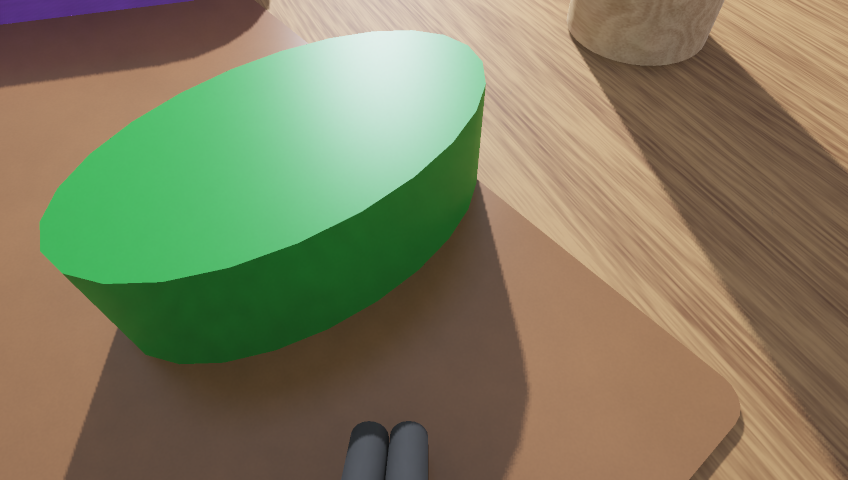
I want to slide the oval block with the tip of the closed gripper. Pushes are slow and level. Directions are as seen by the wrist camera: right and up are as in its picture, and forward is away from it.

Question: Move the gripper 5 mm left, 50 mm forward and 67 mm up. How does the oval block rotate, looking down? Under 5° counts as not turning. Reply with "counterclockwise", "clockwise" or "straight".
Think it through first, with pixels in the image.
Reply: The push goes from [390, 437] to [385, 182].
In the image, it goes mostly up.
The center of mass is at [304, 185]. Projected to the push's height, it's at [310, 208].
The push's line passes right of the center of mass.
Pushing up, right of the center of mass, turns it counterclockwise.
Answer: counterclockwise

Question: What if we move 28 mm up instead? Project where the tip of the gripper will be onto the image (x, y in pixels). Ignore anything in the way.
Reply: [390, 319]

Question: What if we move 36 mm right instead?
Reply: [537, 437]
